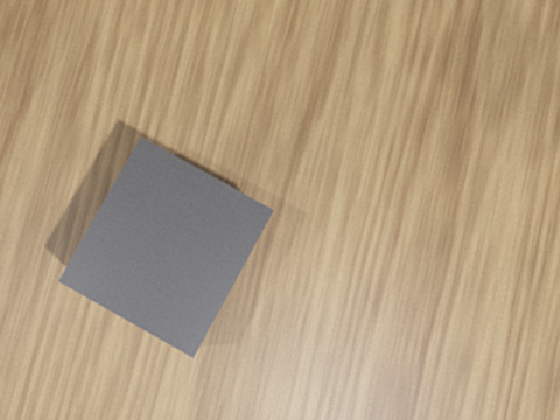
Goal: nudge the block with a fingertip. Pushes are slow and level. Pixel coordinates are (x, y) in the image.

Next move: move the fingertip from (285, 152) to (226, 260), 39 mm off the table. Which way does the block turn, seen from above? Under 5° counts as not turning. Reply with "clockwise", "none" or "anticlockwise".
clockwise
